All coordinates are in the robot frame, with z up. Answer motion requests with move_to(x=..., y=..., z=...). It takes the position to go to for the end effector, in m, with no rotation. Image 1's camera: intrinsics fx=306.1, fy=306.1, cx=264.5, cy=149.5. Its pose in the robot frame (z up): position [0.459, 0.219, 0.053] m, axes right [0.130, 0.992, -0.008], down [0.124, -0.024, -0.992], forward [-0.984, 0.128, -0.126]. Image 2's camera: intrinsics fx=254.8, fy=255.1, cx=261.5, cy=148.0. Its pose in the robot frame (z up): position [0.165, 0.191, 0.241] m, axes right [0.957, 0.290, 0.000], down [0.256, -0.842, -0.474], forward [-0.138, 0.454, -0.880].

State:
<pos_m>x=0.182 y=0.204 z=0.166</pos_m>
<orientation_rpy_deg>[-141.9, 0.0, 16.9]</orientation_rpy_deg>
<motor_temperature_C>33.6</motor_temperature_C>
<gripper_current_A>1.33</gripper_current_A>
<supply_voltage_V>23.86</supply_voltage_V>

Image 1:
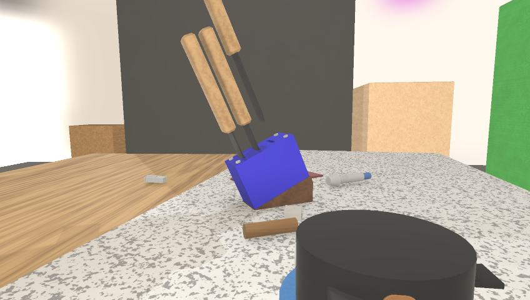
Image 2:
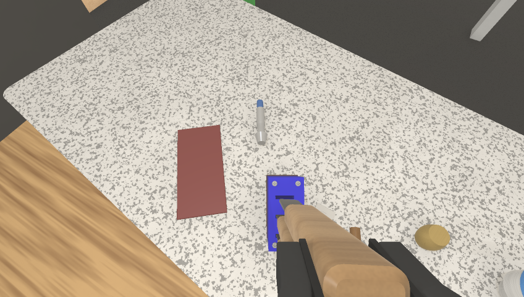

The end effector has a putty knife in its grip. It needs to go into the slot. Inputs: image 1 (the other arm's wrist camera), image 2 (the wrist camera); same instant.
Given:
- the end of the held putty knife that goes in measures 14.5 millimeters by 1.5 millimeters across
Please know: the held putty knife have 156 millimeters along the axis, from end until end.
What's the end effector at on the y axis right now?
0.204 m
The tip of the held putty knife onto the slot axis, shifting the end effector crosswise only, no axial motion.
move_to(x=0.182, y=0.204, z=0.166)
